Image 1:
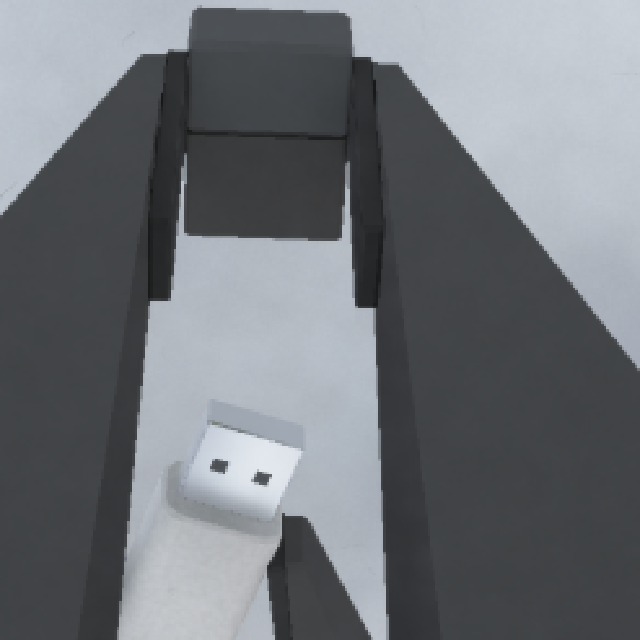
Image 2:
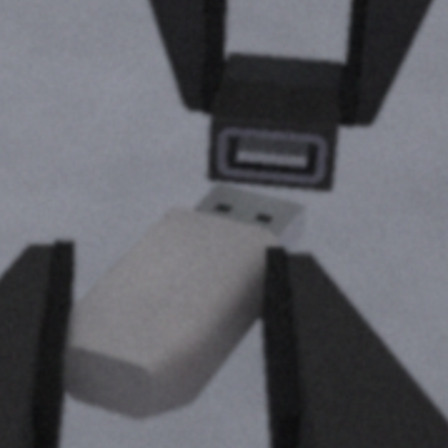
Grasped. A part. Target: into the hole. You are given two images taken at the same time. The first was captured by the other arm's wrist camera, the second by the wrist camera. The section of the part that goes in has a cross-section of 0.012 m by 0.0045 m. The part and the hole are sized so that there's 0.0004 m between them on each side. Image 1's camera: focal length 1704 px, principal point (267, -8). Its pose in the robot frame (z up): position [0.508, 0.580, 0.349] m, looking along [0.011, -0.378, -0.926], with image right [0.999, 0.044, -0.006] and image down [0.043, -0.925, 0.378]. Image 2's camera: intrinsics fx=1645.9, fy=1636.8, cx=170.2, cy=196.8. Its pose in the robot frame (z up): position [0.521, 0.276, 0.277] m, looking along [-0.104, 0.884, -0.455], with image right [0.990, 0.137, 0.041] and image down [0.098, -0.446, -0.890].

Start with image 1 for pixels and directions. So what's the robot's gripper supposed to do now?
Swing the part's back end 17.4° right, pivoting on its tip. Move the part 5.1 mm to the far side. Then slide it straight in.
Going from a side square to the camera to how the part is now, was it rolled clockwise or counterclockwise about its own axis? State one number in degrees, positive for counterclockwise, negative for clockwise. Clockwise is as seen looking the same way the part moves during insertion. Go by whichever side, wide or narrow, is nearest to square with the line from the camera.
-13.9
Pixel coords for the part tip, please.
(257, 423)
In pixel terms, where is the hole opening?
(263, 216)
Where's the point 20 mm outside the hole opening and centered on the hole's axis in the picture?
(257, 361)
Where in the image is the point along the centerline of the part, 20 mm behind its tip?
(202, 547)
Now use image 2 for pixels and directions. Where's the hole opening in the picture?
(271, 155)
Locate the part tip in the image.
(260, 209)
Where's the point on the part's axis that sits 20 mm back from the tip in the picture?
(193, 285)
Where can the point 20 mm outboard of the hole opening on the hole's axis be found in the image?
(259, 224)
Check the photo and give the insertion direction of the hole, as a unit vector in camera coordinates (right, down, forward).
[0.13, -0.47, 0.87]
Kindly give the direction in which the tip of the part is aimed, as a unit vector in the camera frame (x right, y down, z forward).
[0.42, -0.43, 0.80]
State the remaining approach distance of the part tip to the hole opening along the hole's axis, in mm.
25.0 mm
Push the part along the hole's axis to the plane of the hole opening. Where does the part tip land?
(275, 123)
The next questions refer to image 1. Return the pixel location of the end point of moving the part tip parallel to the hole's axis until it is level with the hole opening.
(265, 240)
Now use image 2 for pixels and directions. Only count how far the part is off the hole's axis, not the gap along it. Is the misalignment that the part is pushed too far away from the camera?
No
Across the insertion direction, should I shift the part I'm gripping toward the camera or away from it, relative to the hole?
I should shift it away from the camera.
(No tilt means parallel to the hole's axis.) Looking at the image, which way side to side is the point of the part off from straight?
Right
